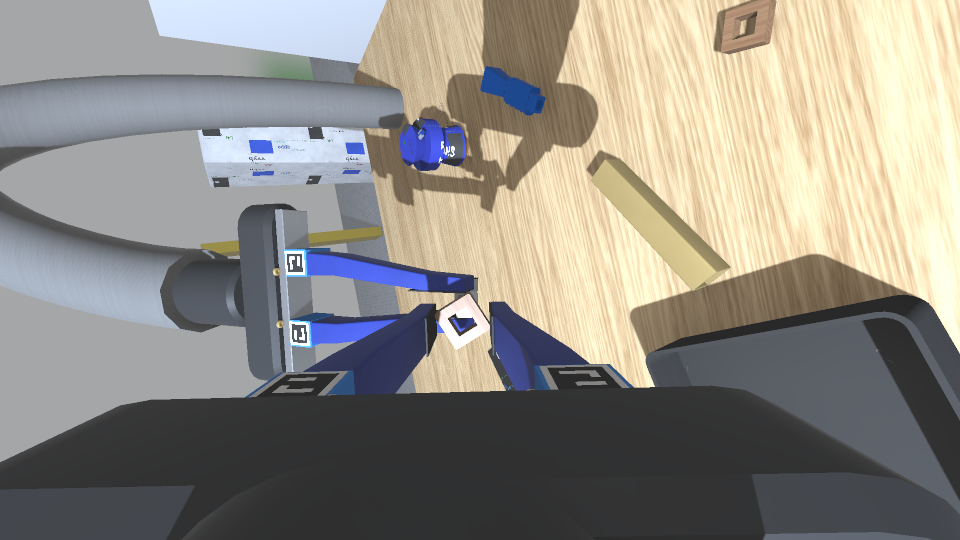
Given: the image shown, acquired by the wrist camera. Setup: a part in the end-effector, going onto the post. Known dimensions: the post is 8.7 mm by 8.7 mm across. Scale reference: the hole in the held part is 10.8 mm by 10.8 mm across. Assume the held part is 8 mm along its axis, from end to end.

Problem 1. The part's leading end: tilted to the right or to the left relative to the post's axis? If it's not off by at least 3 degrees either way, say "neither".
neither
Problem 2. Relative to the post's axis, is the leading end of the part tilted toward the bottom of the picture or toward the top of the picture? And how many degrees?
0.0 degrees
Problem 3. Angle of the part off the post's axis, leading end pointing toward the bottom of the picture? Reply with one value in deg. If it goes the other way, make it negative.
0.0
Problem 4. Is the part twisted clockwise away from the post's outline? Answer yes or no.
No
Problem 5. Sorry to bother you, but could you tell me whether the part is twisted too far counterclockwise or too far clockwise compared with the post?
Counterclockwise
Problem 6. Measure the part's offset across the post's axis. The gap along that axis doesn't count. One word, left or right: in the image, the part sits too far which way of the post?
left
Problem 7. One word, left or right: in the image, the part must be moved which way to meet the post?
right
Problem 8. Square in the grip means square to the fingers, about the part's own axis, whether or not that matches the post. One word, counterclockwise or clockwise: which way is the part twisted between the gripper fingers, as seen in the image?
counterclockwise
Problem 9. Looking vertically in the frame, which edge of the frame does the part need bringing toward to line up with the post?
The top edge
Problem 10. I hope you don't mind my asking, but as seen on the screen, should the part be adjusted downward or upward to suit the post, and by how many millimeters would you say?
Upward, 3.9 mm
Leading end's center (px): (463, 317)
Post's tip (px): (464, 309)
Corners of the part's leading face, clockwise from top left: (435, 311), (469, 290), (491, 324), (457, 345)
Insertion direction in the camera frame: [0.02, -0.11, 0.99]
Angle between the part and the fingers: 0.5 degrees
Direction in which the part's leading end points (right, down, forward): [0.02, -0.11, 0.99]
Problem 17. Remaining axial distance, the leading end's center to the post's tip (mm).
Unclear when looking along the axis: about 0 to 12 mm. A look from the side would settle it.
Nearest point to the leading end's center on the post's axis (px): (464, 310)
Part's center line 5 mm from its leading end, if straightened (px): (462, 320)
